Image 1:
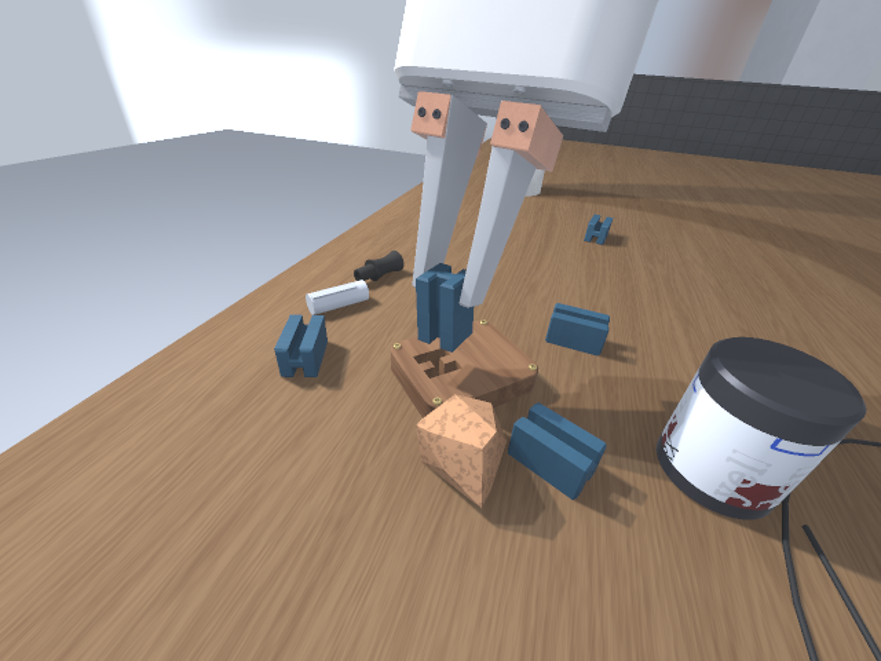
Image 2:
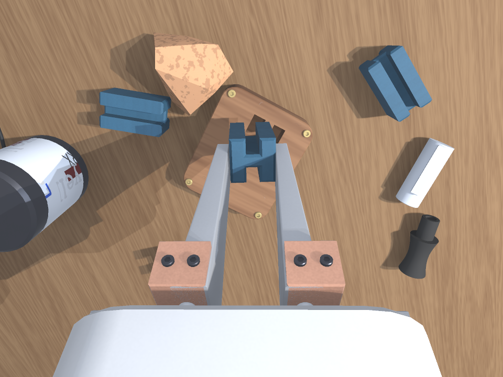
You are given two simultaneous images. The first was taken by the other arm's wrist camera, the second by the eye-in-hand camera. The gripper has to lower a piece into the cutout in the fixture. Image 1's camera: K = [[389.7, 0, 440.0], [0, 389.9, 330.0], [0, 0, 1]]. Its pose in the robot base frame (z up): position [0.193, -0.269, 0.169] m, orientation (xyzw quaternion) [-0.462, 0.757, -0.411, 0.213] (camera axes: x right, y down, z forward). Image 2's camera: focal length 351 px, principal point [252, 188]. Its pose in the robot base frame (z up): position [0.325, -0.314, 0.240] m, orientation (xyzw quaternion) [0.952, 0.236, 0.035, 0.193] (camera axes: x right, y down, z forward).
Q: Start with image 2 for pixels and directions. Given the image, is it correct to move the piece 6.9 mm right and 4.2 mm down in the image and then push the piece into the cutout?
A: Not yet. Tilt the piece's rear end 4° left, pivoting on its leading end. Twist it 29° clockwise, as seen from its rear end. Then make that move, and push it straight in.
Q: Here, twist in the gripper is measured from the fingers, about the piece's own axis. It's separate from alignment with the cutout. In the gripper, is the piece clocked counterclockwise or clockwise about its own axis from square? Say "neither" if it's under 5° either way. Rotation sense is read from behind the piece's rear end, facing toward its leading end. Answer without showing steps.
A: neither
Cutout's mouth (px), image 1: [437, 362]
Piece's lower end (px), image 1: [445, 338]
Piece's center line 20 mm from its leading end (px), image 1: [445, 307]
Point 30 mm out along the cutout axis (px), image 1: [440, 321]
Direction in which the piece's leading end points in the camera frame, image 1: [0.00, 0.84, 0.55]
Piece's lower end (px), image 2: [250, 140]
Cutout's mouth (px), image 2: [261, 137]
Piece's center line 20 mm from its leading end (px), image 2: [251, 150]
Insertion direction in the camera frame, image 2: [0.02, -0.38, 0.92]
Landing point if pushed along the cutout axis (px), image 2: [251, 131]
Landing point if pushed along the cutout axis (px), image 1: [443, 370]
